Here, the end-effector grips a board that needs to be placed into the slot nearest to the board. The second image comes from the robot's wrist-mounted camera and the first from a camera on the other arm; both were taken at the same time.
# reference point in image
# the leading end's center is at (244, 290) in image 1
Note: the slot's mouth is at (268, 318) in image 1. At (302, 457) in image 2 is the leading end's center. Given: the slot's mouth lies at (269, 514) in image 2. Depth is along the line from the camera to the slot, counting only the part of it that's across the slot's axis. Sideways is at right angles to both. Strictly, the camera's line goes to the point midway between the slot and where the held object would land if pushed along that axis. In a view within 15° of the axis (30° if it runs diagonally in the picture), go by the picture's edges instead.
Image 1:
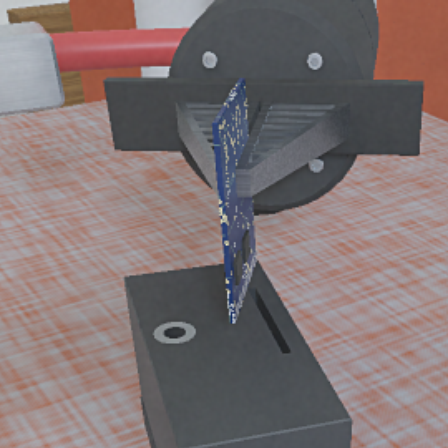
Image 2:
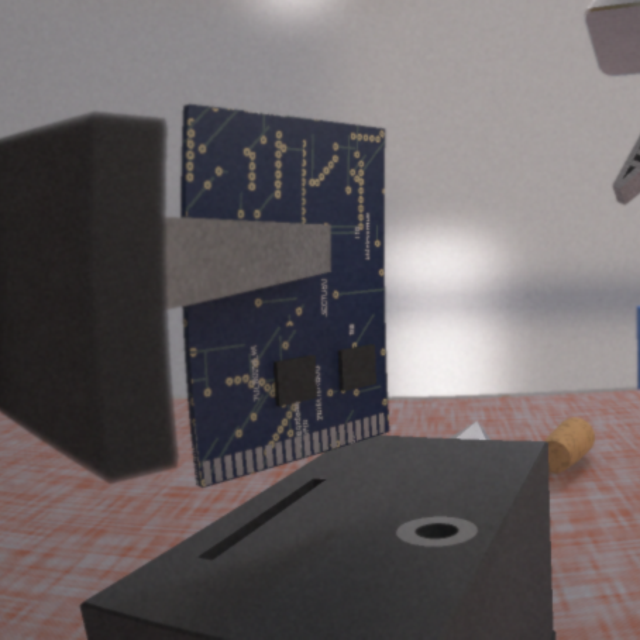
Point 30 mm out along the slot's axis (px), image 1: (265, 228)
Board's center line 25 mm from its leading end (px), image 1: (237, 210)
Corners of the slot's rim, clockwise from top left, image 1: (247, 288), (255, 287), (291, 352), (282, 354)
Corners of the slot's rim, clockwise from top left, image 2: (196, 557), (313, 478), (326, 479), (212, 560)
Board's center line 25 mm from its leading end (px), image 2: (294, 306)
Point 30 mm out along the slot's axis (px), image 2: (255, 340)
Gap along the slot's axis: 10.9 mm
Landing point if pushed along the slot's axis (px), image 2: (307, 519)
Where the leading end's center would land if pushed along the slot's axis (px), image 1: (245, 321)
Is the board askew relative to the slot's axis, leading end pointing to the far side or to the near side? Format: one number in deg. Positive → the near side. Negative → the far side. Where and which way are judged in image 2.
-2.0
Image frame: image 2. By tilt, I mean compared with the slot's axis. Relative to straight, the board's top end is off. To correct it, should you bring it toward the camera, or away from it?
away
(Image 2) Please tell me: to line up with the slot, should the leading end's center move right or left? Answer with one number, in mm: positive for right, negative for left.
-6.5
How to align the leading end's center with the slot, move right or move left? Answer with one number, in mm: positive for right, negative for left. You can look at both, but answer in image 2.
-6.5
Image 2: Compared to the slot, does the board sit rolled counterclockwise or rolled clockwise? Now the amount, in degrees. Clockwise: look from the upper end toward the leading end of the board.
Clockwise, 23.3°
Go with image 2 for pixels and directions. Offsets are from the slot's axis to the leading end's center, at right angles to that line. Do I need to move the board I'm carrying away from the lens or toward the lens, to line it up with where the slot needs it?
I need to move it away from the lens.
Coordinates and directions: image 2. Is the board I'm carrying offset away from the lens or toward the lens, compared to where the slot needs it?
It's offset toward the lens.
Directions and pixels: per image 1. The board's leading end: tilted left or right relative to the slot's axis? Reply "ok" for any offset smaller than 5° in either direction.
ok
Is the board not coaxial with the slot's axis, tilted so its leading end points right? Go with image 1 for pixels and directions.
Yes
